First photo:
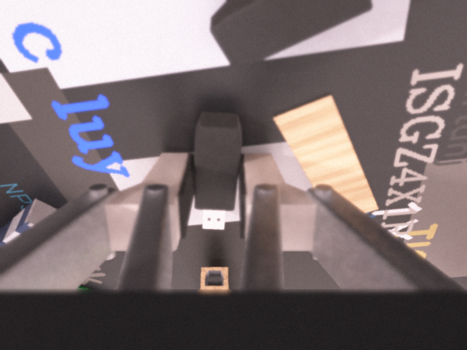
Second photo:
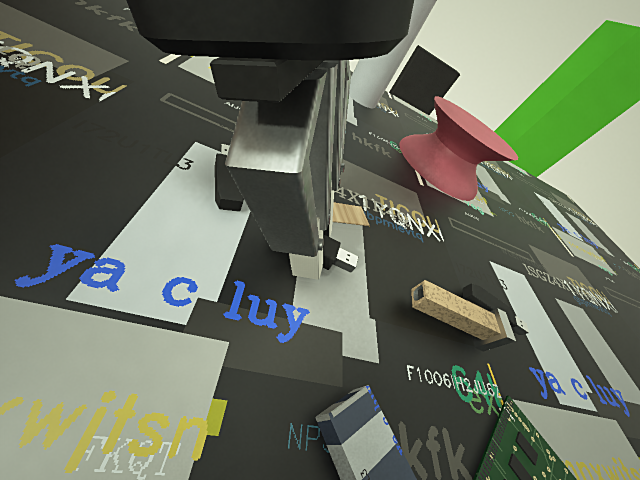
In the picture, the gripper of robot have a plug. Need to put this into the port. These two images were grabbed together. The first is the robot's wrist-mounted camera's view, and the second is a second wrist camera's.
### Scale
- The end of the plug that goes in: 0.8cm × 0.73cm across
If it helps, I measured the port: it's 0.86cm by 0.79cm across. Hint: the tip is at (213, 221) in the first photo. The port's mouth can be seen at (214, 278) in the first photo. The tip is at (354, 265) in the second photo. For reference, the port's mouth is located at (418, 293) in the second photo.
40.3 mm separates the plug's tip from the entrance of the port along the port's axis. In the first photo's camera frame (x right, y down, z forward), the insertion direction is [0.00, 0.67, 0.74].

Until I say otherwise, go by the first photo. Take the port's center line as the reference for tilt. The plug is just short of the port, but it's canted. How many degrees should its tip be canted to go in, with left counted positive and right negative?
-4°
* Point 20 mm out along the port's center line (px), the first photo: (212, 255)
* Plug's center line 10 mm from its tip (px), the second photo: (338, 257)

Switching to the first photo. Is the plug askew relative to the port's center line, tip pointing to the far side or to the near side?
Near side

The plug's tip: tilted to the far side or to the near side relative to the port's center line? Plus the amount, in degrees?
Near side, 5 degrees
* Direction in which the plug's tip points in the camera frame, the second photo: [0.90, 0.42, 0.05]
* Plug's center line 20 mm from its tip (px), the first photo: (215, 185)
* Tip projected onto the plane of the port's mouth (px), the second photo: (414, 294)
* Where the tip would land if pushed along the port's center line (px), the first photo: (216, 272)

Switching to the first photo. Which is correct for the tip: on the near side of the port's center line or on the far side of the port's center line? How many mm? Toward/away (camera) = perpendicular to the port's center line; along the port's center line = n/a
Far side, 3 mm

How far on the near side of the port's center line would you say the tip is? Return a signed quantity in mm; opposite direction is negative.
-3

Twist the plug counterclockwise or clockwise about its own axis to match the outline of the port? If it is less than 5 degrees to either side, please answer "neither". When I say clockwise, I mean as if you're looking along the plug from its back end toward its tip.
neither
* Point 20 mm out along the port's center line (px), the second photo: (388, 279)

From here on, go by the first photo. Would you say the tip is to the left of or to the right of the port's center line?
Right
